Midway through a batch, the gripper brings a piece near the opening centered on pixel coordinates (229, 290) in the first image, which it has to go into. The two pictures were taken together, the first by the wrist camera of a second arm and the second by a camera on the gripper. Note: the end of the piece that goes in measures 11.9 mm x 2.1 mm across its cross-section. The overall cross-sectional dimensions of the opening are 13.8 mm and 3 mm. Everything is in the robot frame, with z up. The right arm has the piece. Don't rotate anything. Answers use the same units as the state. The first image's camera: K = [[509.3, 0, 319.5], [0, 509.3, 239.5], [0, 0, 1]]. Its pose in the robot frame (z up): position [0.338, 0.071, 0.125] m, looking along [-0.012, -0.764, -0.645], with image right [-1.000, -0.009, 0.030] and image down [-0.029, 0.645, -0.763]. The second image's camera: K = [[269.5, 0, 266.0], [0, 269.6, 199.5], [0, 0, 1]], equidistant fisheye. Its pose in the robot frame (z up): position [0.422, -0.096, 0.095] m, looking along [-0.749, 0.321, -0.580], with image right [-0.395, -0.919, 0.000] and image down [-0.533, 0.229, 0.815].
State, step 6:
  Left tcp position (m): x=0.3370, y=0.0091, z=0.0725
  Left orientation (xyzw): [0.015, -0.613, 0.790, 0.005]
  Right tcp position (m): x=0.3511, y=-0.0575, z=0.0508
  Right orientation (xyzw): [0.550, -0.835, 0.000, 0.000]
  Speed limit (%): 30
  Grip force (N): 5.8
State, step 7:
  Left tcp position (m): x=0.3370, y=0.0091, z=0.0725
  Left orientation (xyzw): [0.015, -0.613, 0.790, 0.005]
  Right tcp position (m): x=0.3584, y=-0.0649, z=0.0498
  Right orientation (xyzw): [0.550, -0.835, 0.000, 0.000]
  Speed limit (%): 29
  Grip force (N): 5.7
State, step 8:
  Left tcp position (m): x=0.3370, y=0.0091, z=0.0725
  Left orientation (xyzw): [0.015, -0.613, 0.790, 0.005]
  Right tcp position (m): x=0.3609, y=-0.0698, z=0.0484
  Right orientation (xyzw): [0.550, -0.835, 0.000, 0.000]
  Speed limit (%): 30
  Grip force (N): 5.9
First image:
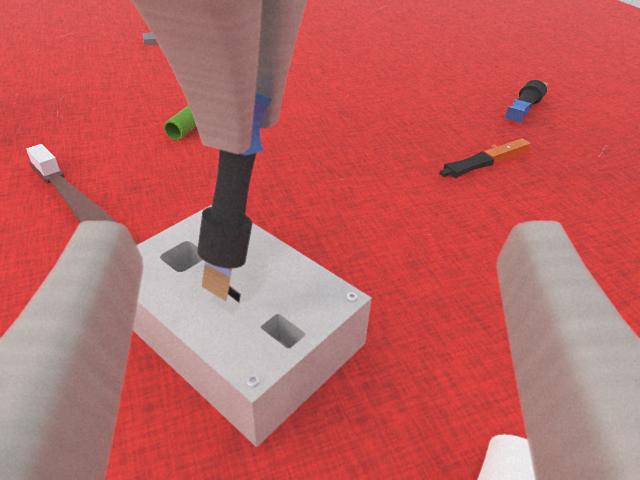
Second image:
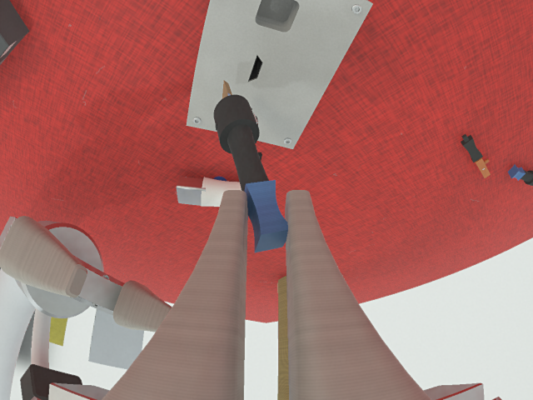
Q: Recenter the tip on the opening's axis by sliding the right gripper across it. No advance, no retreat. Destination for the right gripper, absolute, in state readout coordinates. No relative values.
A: x=0.3590, y=-0.0833, z=0.0484

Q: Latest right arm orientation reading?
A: [0.550, -0.835, 0.000, 0.000]
